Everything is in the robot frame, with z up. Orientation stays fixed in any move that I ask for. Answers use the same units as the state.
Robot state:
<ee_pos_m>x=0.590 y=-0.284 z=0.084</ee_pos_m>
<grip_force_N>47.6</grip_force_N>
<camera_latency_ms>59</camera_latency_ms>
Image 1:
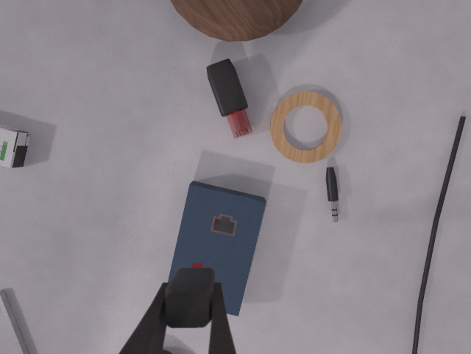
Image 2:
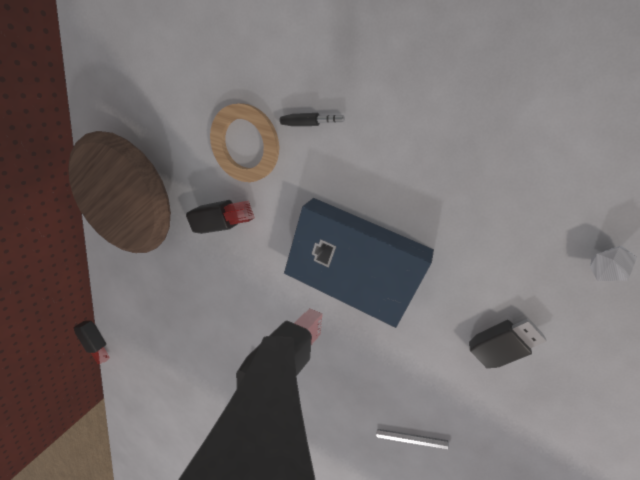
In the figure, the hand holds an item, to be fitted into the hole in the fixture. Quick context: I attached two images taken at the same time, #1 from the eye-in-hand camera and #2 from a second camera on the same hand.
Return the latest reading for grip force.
47.6 N
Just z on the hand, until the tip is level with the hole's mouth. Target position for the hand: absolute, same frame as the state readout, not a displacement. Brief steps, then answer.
Now at x=0.590 y=-0.284 z=0.084
Move by x=0.000 y=0.000 z=-0.042
x: 0.590 + 0.000 = 0.590
y: -0.284 + 0.000 = -0.284
z: 0.084 - 0.042 = 0.042
So: x=0.590 y=-0.284 z=0.042
